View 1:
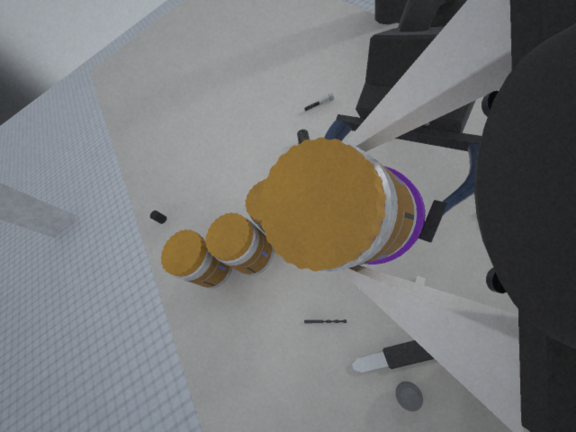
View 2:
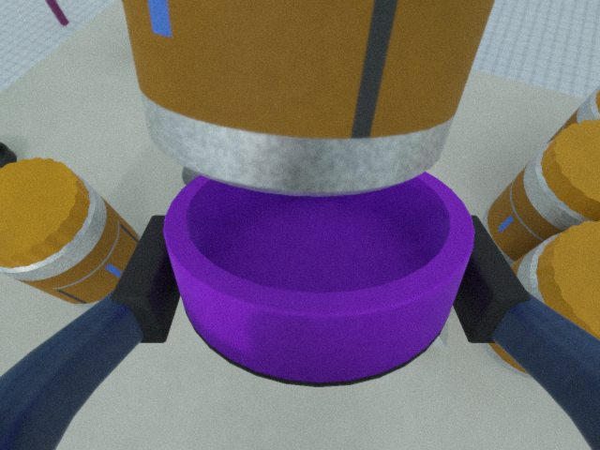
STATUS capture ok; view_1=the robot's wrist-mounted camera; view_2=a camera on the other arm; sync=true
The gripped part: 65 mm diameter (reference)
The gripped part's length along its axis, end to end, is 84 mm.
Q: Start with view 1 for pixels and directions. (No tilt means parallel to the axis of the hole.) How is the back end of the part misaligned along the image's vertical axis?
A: Tilted up
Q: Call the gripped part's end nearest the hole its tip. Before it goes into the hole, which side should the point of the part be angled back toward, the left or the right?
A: It should be angled back toward the left.
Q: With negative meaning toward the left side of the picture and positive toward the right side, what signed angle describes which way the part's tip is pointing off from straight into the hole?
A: +4°
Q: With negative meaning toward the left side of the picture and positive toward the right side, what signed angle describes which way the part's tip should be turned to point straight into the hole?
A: -4°
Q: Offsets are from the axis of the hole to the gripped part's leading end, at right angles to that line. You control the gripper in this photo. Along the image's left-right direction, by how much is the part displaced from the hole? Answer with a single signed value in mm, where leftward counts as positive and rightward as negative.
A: -5 mm
